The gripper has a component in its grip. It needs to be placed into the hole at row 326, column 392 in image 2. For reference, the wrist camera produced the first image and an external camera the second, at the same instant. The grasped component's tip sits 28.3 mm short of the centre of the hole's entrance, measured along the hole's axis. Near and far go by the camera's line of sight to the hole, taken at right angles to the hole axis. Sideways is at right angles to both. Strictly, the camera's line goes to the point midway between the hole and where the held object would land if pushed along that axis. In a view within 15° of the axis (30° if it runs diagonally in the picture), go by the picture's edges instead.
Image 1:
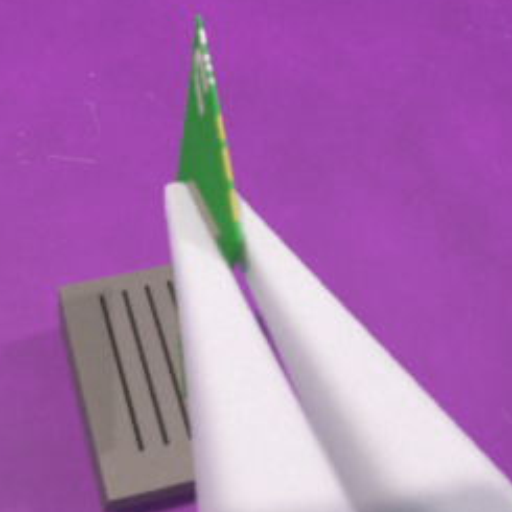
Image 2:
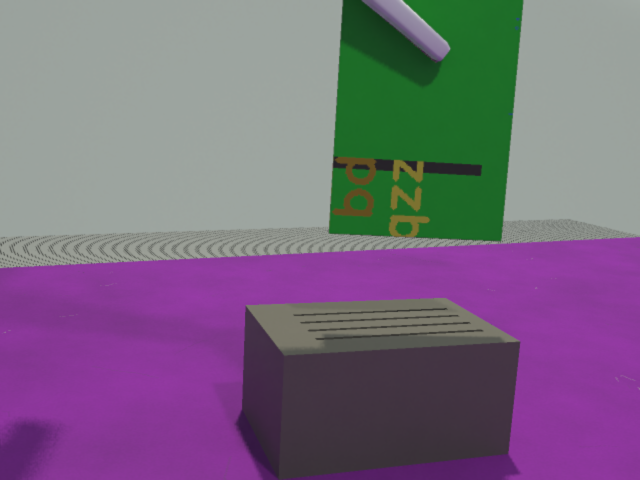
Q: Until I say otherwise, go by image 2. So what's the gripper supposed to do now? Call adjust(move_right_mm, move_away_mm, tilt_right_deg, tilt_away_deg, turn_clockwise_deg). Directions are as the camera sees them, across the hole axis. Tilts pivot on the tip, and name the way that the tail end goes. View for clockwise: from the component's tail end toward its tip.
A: adjust(-5.2, -2.1, 0, -3, -12)
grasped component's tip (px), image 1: [177, 309]
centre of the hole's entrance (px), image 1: [168, 359]
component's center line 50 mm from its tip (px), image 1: [197, 217]
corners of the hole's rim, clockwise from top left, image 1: [144, 287], [149, 286], [193, 436], [188, 437]
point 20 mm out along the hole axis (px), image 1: [177, 337]
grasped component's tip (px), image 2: [415, 237]
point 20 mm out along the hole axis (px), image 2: [396, 264]
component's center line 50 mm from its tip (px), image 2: [428, 71]
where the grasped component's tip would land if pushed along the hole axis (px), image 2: [409, 326]
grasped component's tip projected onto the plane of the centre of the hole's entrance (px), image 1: [164, 343]
